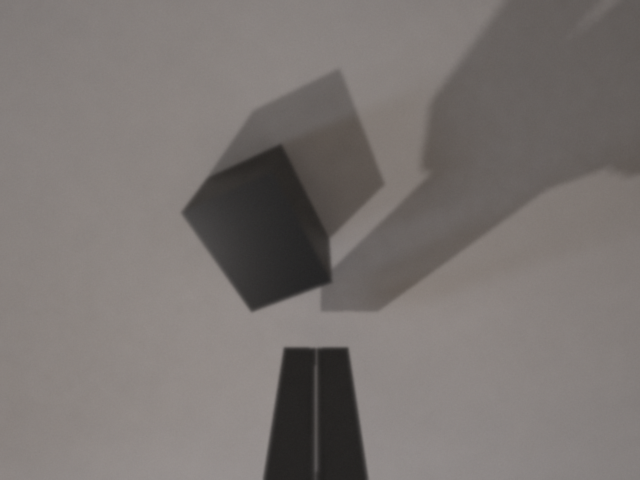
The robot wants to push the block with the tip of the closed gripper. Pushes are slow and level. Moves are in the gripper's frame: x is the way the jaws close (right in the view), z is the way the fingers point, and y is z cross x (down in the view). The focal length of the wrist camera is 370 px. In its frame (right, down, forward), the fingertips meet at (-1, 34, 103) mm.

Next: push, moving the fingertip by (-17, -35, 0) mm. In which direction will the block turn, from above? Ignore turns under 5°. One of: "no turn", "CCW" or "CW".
CW

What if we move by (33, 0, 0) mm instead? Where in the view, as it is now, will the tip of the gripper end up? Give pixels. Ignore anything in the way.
(432, 362)
